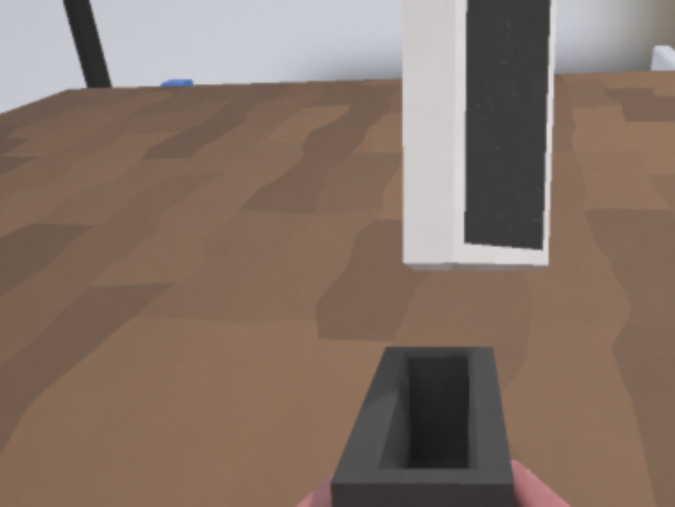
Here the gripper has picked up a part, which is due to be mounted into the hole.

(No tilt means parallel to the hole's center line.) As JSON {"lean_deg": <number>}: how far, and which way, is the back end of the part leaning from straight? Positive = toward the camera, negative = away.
{"lean_deg": -8}
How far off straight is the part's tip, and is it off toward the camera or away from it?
8°, toward the camera
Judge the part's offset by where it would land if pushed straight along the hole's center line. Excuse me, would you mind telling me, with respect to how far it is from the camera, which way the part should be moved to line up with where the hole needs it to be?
Nearer the camera
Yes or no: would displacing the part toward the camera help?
Yes
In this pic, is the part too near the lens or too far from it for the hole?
Too far
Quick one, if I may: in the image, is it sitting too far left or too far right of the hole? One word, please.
right
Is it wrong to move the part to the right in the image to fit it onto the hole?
Yes
